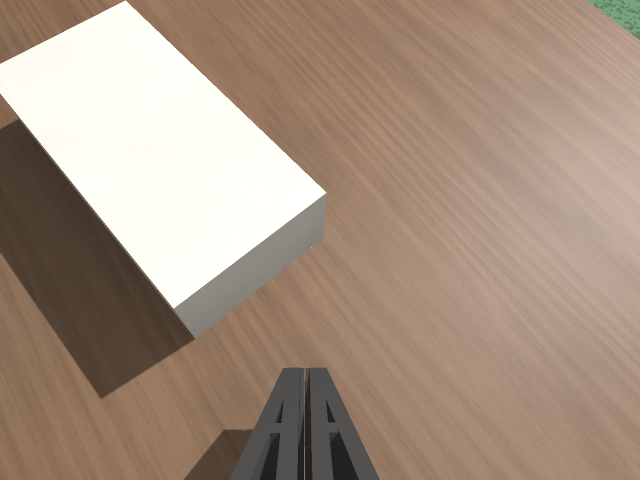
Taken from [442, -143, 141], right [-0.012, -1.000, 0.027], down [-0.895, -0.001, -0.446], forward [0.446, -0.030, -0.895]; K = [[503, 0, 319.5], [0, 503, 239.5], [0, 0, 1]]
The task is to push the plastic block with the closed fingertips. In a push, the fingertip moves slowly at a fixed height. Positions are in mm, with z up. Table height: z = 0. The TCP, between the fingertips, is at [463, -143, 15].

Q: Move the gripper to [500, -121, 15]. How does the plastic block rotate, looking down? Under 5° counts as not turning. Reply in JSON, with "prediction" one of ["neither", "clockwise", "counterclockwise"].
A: {"prediction": "neither"}

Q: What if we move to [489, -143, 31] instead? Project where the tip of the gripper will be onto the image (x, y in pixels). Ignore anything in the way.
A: [304, 265]

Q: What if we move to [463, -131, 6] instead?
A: [258, 398]
